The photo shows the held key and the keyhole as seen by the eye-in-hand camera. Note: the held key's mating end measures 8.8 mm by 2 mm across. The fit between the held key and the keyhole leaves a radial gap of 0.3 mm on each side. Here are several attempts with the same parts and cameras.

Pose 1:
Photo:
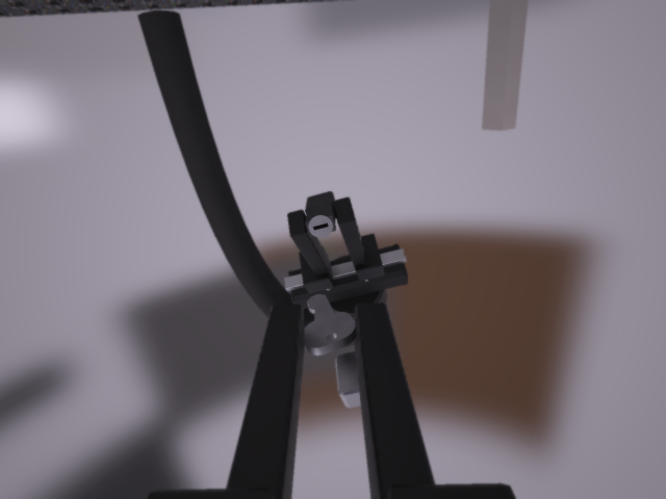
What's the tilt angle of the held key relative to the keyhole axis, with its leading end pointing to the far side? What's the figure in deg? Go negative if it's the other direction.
10
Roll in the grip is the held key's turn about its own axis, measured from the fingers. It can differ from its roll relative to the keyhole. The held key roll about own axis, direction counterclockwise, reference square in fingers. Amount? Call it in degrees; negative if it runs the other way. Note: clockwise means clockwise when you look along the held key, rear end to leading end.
17
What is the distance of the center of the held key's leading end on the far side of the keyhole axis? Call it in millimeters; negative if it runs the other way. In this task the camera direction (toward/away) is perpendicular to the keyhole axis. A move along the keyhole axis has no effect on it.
7

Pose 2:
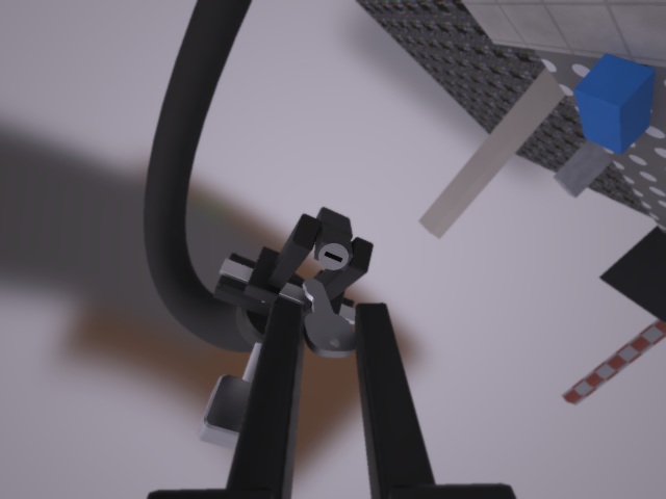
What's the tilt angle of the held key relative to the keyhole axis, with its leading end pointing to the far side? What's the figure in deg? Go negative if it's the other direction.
-9
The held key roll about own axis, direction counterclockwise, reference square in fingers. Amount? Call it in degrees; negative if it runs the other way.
-20
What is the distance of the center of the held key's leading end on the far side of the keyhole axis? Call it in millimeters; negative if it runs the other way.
0

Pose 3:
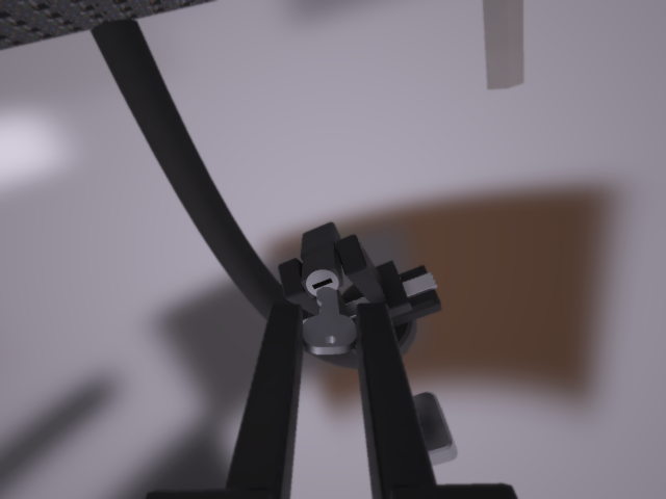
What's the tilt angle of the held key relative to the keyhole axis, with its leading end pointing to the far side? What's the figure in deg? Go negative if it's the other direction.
4
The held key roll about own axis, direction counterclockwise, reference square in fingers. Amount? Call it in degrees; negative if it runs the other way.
0
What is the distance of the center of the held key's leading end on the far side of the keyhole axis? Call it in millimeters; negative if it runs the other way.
0

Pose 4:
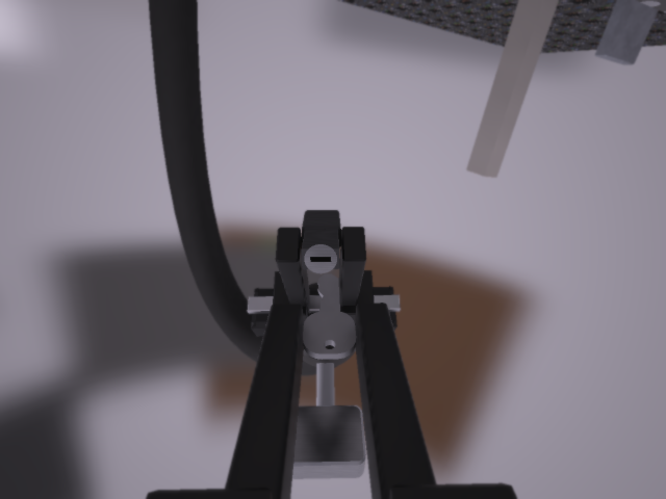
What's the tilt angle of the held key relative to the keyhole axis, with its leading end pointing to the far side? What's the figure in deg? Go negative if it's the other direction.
-13
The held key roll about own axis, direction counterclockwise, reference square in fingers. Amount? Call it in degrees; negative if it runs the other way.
0
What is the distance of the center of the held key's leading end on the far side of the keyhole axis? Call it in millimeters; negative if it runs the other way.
4

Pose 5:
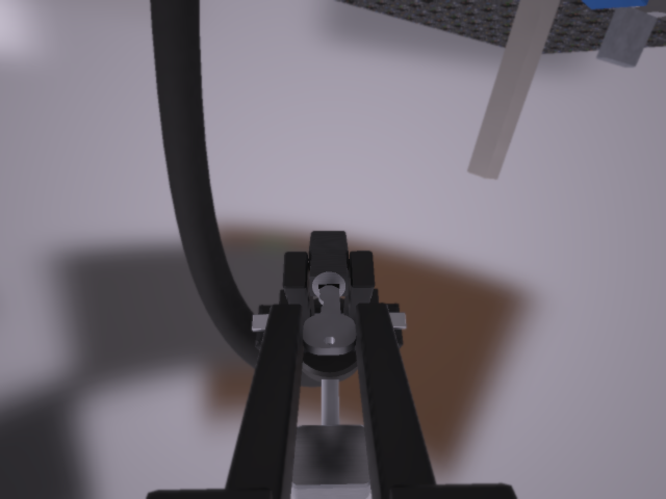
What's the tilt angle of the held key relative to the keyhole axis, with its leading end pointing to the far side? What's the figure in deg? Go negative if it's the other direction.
0
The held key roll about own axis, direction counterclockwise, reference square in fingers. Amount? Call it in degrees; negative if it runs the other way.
0
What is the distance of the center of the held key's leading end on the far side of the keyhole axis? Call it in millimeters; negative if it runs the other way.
0
